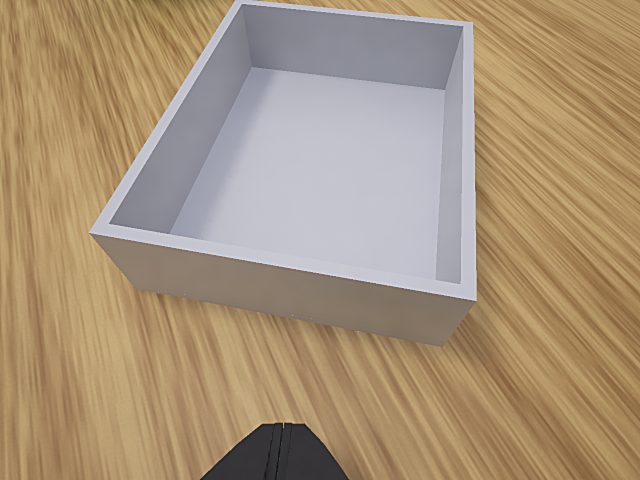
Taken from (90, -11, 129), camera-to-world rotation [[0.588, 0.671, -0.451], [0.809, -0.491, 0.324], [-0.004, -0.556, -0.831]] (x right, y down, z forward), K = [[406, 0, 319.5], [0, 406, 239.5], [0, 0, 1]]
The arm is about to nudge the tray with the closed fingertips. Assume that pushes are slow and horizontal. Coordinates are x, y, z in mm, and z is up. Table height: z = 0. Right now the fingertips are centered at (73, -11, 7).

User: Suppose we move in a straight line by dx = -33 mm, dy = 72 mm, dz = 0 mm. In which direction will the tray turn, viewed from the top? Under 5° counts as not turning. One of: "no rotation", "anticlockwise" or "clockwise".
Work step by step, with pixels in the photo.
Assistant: The push goes from (284, 446) to (400, 233).
In the photo, it goes mostly up.
The center of mass is at (321, 153). Projected to the push's height, it's at (321, 160).
The push's line passes right of the center of mass.
Pushing up, right of the center of mass, turns it counterclockwise.
Answer: anticlockwise

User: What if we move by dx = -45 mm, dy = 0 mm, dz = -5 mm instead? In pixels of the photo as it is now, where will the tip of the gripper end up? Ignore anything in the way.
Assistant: (211, 326)
